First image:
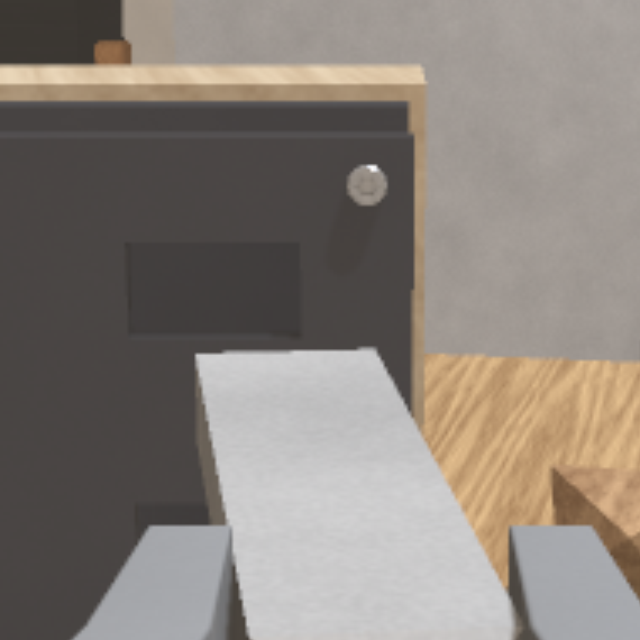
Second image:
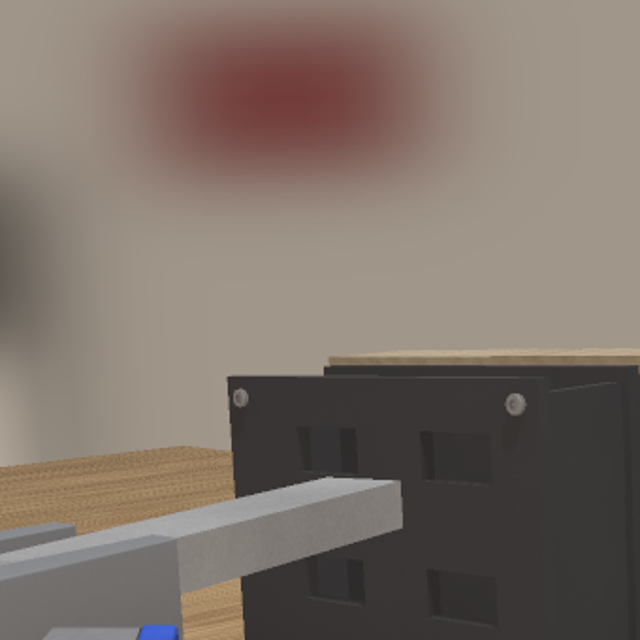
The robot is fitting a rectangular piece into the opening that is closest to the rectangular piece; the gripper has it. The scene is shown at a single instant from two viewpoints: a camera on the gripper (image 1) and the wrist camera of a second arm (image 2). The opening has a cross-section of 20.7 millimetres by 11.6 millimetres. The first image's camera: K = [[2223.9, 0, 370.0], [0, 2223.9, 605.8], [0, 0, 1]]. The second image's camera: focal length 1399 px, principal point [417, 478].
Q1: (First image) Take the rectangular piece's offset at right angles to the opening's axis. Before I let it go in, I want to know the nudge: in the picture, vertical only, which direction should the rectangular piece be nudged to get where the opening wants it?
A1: Up
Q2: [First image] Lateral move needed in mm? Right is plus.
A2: -10 mm
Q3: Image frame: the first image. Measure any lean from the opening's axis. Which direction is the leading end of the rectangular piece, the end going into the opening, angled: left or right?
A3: left
